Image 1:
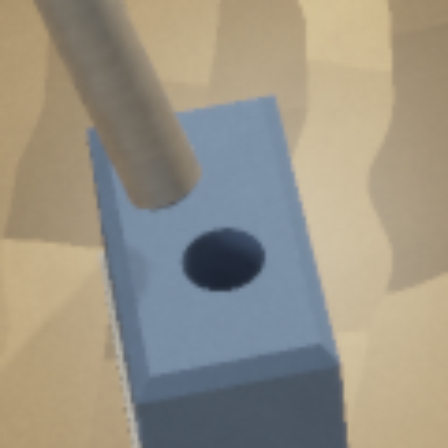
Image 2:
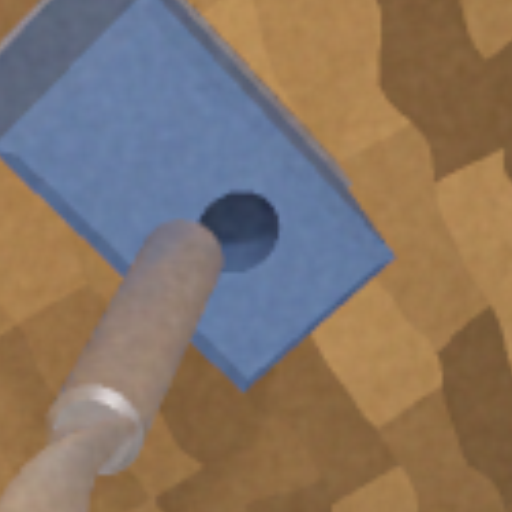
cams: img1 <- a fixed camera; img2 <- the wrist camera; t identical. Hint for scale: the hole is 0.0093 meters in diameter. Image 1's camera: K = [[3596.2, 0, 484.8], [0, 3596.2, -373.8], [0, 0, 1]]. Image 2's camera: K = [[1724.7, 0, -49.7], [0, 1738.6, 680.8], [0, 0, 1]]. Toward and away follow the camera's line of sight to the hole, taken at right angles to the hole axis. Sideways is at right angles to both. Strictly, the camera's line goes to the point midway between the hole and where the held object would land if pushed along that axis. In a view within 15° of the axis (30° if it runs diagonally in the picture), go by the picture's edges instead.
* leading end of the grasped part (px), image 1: (168, 190)
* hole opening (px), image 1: (223, 259)
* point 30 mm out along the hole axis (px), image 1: (201, 68)
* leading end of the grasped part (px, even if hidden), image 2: (183, 256)
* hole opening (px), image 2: (237, 232)
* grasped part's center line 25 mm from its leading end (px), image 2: (131, 358)
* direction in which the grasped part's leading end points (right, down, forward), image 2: [0.30, -0.57, 0.77]
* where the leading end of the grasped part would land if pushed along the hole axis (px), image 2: (171, 231)
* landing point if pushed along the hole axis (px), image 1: (173, 231)
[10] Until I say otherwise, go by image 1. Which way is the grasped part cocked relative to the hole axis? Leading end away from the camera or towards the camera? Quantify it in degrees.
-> 15 degrees towards
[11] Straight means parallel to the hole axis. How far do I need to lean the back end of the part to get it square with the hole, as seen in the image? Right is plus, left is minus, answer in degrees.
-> 16°
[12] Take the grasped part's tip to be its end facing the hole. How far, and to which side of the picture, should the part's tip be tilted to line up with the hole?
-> 16° to the left
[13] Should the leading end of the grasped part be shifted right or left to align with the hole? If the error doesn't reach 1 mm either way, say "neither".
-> right
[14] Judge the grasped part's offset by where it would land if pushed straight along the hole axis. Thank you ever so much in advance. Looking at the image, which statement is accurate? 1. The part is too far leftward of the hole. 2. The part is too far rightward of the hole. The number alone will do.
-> 1
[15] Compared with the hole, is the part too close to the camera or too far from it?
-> Too far
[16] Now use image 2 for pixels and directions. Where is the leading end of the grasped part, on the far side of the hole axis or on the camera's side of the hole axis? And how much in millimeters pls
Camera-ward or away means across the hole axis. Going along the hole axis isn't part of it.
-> 3.9 mm to the camera's side
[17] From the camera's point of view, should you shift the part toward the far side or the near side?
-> The far side
